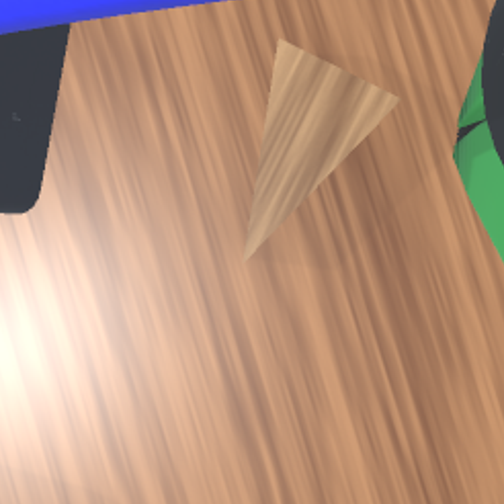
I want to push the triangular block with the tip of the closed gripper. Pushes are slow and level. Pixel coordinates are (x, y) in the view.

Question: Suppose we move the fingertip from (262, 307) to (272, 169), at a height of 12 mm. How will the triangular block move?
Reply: It slides, and turns clockwise by about 45° (seen from above).

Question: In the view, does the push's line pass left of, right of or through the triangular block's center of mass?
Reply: Left of it

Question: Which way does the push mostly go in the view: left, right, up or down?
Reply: up
